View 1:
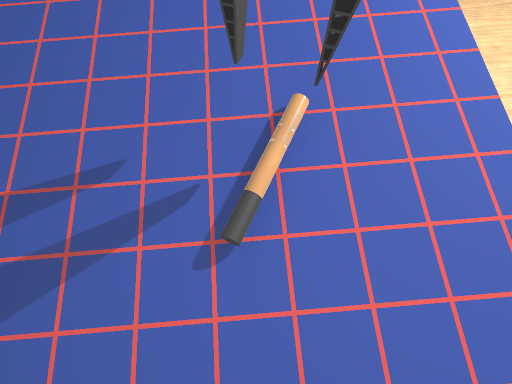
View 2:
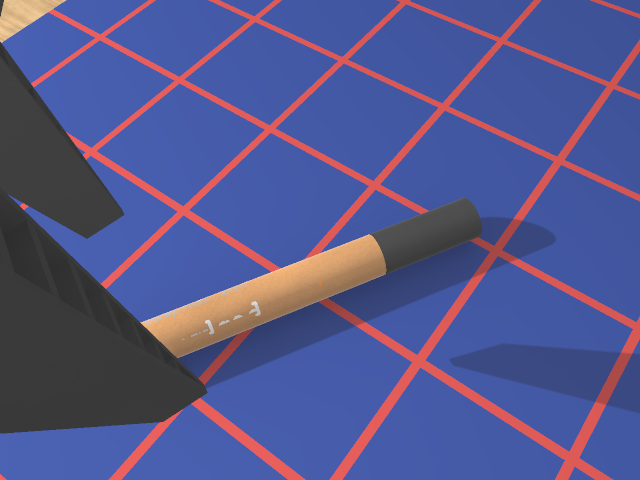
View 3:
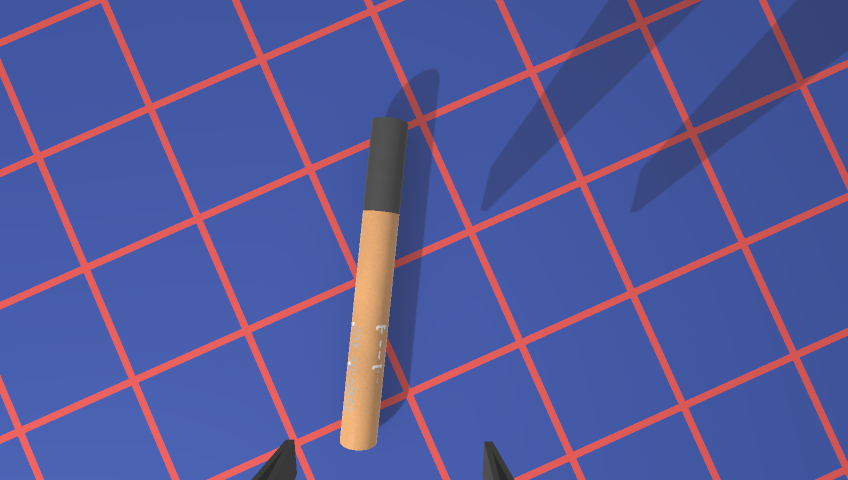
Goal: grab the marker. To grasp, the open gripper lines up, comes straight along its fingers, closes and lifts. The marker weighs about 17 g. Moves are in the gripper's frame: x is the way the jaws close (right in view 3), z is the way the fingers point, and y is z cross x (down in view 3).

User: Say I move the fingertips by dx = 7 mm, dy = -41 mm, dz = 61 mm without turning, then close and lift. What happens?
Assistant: It's held firmly, and lifts cleanly.
